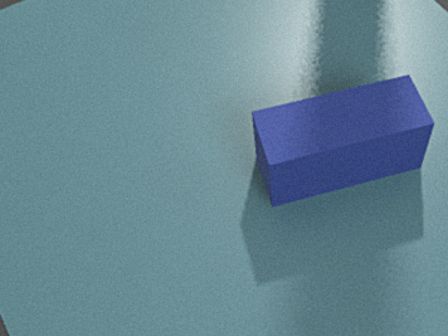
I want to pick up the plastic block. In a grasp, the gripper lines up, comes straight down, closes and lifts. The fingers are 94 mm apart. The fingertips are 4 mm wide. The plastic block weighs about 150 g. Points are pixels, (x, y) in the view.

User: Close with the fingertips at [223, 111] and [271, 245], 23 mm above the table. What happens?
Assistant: The fingers miss it, and close on air.
